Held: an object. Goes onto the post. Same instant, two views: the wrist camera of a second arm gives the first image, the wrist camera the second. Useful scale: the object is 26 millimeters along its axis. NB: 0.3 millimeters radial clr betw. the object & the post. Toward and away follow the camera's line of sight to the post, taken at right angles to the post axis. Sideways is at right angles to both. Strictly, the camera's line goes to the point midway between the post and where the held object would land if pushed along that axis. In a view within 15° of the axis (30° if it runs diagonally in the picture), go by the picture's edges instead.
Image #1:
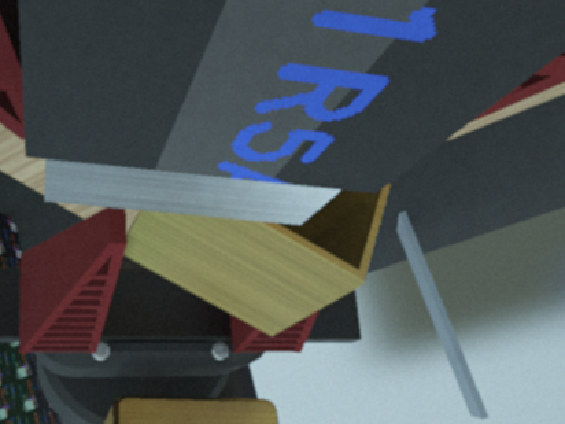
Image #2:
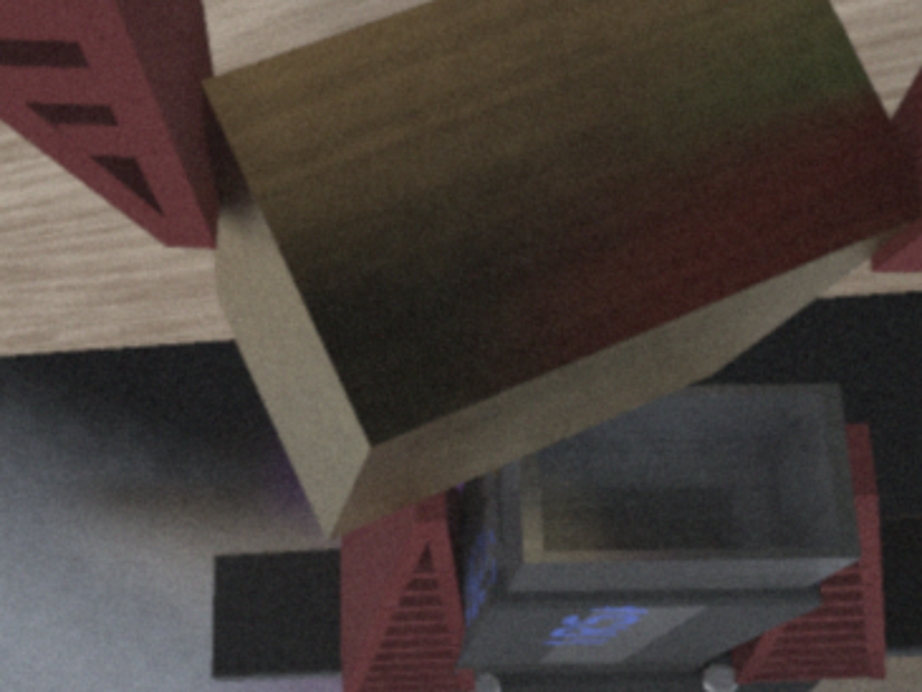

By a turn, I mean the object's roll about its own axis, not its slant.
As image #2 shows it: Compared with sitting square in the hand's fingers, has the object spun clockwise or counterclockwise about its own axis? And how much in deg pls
27.0 degrees counterclockwise

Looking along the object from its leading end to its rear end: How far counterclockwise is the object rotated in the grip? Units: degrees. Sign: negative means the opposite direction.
-27.0

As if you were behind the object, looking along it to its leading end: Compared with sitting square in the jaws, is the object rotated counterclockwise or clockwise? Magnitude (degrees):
27.0 degrees counterclockwise
